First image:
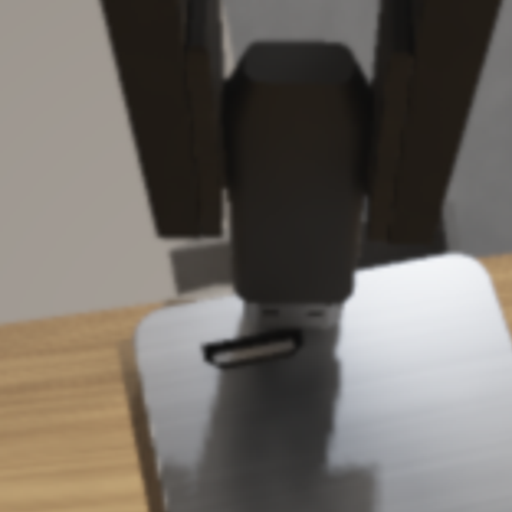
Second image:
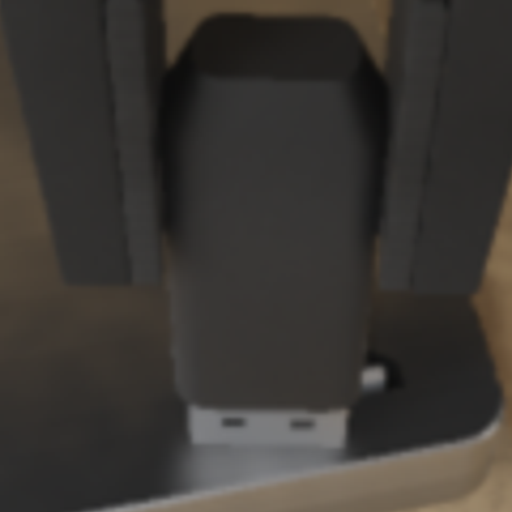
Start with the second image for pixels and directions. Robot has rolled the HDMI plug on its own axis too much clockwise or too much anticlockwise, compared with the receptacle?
clockwise
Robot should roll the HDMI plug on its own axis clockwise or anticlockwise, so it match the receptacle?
anticlockwise
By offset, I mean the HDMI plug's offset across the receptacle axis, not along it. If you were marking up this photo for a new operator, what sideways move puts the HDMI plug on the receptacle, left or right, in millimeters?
Right, 5.2 mm
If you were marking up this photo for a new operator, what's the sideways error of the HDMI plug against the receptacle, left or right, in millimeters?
Left, 5.2 mm
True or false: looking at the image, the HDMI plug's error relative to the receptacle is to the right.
False
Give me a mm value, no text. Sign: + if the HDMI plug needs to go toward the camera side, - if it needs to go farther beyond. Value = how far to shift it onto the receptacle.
-5.6
